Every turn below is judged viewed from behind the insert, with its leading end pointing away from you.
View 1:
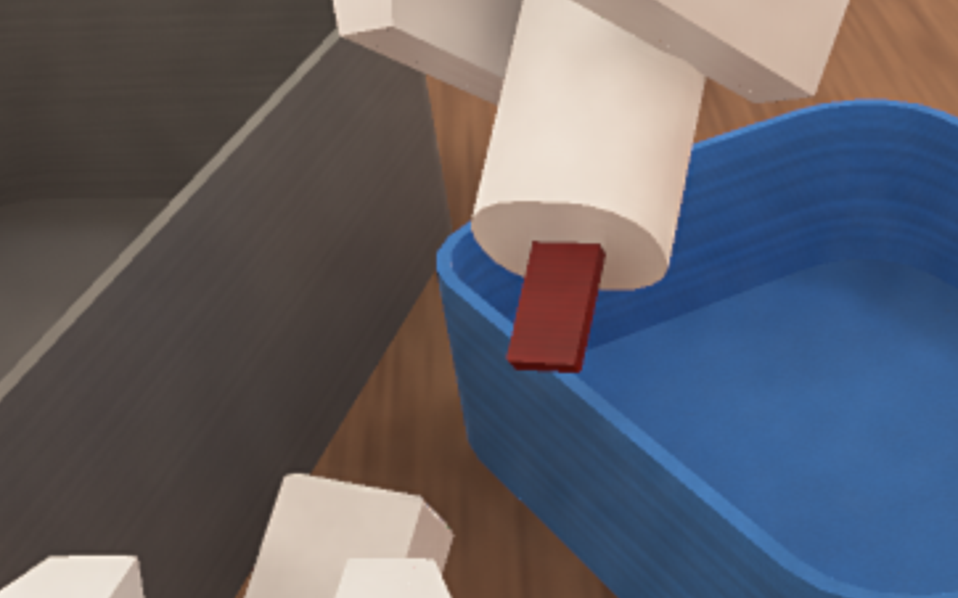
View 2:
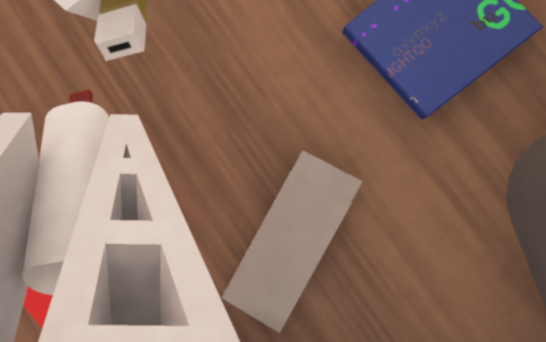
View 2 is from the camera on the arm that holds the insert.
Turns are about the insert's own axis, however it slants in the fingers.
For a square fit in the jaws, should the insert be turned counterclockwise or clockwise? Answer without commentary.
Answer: Clockwise
